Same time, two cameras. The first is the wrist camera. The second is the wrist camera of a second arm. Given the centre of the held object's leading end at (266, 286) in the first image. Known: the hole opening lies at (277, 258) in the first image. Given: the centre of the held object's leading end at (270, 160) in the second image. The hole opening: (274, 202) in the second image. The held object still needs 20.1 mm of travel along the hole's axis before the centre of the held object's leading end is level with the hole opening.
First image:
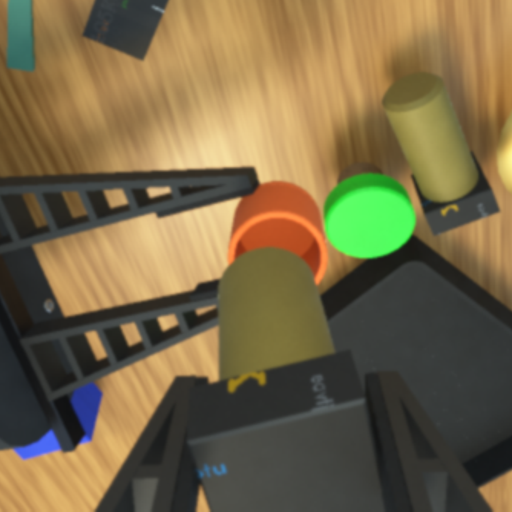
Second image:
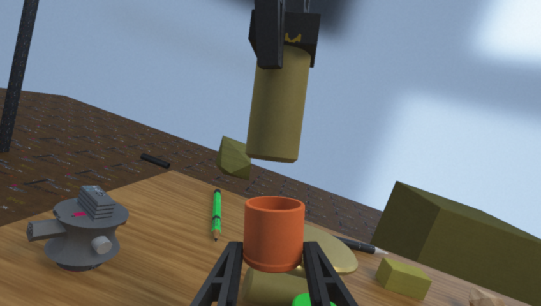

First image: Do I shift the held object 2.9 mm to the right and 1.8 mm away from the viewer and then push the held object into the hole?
No. Swing the held object's back end 4.8° to the left and 3.5° toward the viewer, pivoting on its tip. Then make that move, and slide it straight in.
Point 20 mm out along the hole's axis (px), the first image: (278, 293)
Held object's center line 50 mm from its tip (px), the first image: (287, 437)
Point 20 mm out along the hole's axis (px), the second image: (276, 160)
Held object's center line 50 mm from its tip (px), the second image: (284, 51)
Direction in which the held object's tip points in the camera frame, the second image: [-0.13, 0.99, 0.00]
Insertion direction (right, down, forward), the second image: [-0.04, 1.00, 0.06]
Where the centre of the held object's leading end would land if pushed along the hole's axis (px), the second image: (269, 203)
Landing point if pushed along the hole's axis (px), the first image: (267, 252)
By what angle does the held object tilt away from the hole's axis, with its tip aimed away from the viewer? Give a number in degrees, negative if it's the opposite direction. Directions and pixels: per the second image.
-3.5
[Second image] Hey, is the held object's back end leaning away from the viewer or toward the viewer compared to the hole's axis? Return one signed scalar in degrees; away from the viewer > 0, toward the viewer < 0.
+3.5
